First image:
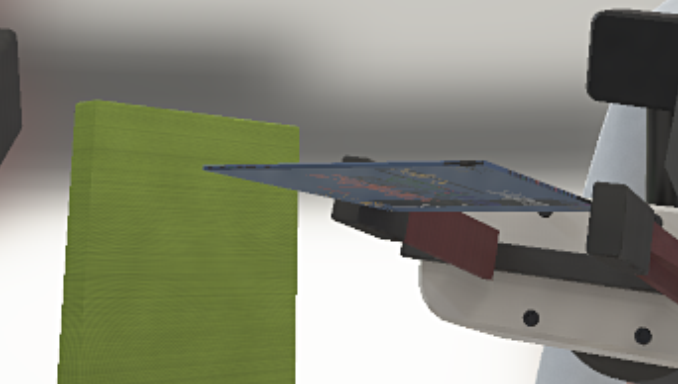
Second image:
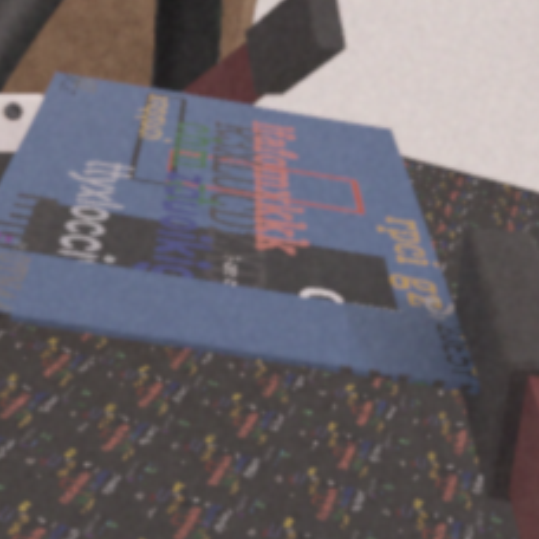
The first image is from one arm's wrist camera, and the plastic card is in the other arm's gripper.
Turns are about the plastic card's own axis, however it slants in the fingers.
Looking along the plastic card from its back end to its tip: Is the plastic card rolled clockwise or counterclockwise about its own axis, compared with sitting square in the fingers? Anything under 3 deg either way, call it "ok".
clockwise

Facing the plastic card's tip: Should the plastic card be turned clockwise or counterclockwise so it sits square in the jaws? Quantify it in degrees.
6 deg clockwise

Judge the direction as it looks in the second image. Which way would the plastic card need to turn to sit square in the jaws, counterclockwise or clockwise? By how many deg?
6 deg counterclockwise

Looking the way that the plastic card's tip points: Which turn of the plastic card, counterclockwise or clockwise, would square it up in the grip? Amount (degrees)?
6 deg counterclockwise
